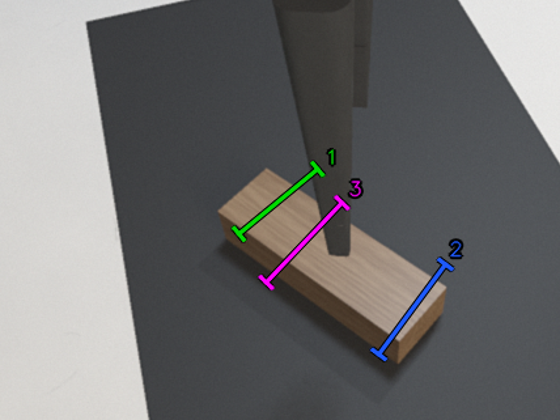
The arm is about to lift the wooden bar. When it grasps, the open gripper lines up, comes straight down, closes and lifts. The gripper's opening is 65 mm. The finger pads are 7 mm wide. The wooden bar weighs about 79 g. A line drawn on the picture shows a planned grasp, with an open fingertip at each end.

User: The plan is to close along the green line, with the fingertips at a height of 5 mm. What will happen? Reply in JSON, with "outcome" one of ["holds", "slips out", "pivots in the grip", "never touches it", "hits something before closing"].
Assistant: {"outcome": "hits something before closing"}
